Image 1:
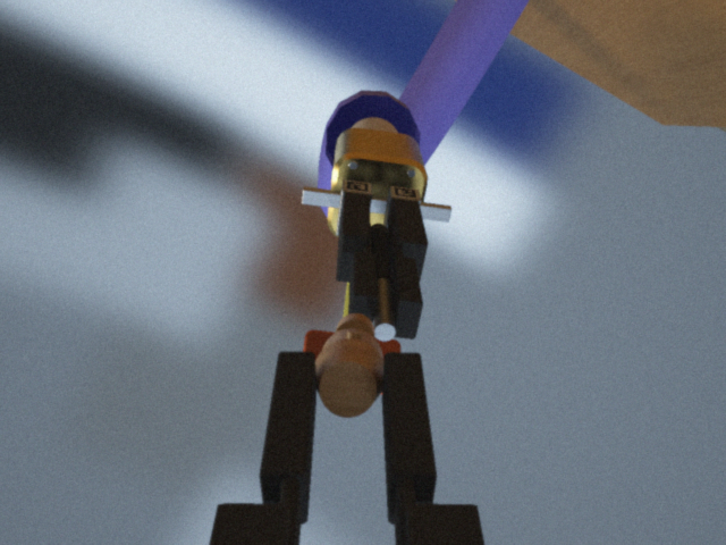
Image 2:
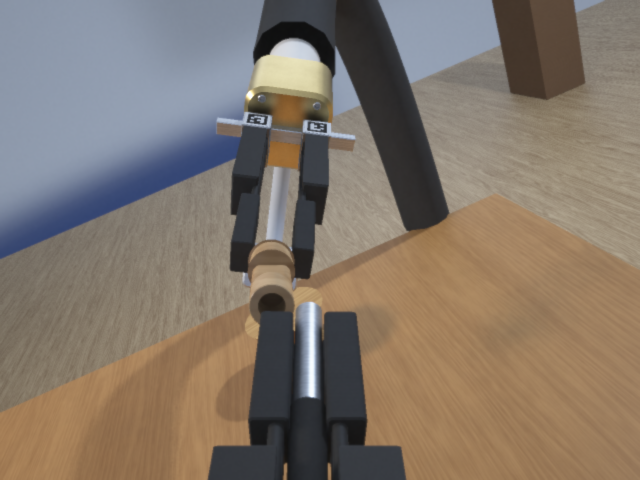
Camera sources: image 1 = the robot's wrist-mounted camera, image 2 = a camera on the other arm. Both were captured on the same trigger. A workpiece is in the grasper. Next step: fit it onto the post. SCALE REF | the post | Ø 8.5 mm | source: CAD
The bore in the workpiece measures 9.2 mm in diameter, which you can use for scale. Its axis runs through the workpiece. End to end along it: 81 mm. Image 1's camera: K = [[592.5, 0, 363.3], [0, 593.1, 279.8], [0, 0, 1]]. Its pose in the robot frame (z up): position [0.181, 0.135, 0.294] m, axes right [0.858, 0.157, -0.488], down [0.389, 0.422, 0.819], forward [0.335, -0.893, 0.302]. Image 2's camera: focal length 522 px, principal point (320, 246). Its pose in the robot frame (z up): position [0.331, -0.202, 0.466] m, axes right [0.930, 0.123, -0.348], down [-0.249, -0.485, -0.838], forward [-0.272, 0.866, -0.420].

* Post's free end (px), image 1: (384, 332)
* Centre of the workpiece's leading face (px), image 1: (355, 332)
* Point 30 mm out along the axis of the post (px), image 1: (388, 380)
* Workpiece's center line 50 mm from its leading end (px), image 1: (351, 361)
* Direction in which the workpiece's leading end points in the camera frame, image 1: [0.01, -0.10, 1.00]
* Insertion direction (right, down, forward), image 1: [-0.01, -0.49, 0.87]
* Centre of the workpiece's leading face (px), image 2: (271, 306)
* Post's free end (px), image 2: (308, 312)
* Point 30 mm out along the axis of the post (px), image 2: (309, 256)
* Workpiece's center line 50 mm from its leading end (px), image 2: (271, 270)
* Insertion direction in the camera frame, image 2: [0.01, 0.57, -0.82]
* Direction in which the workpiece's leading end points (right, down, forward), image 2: [0.09, 0.19, -0.98]
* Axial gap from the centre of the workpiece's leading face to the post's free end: 4.9 mm
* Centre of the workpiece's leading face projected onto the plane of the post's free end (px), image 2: (270, 316)
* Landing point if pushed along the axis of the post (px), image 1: (355, 325)
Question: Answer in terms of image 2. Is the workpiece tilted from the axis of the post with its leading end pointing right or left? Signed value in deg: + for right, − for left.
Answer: 3.1
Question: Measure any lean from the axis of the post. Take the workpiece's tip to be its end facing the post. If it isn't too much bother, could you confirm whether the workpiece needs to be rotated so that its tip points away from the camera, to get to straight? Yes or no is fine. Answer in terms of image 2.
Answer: Yes
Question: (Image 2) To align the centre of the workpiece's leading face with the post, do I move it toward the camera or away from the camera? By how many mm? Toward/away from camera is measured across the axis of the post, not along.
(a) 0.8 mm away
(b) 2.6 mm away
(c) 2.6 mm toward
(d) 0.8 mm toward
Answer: c
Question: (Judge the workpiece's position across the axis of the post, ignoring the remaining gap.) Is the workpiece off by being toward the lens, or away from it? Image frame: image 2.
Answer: Away from the lens, 2.6 mm.
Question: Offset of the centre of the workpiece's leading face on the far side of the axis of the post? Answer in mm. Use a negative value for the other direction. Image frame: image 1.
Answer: -4.0
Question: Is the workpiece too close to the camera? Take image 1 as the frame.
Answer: Yes.
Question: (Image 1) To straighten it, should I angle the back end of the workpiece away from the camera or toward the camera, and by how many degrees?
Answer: Away from the camera, 24.1 degrees
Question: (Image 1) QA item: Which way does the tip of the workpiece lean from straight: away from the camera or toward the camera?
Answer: The tip leans 24.1° away from the camera.
